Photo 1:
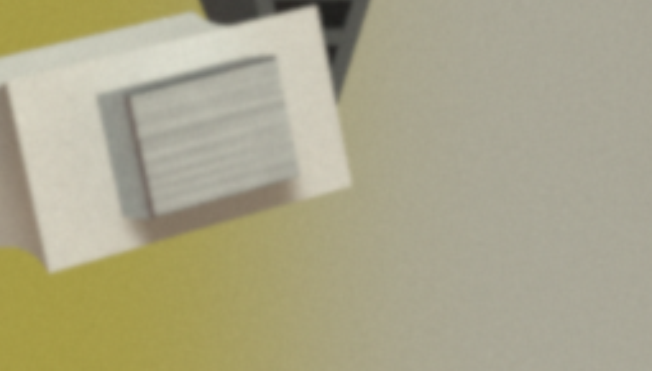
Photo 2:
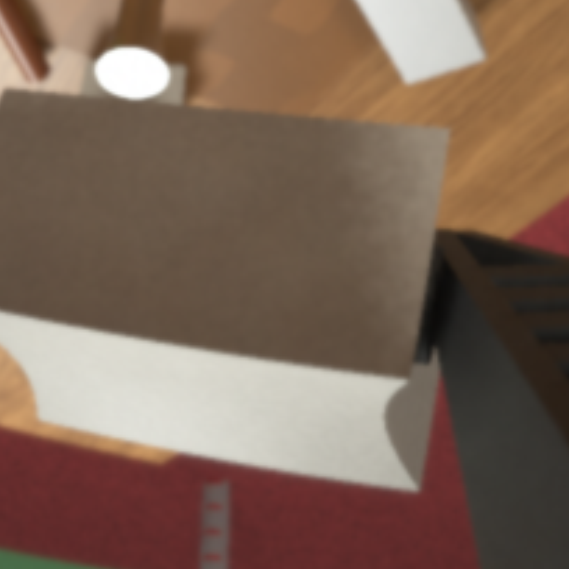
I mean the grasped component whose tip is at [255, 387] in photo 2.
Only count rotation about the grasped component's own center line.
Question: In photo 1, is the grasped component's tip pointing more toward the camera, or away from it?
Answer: Toward
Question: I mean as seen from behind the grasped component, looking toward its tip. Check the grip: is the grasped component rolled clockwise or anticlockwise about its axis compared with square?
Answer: Clockwise
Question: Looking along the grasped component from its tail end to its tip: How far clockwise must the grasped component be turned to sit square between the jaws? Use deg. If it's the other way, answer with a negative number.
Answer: -12
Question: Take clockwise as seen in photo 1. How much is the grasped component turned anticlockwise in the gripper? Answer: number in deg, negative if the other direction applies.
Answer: +12
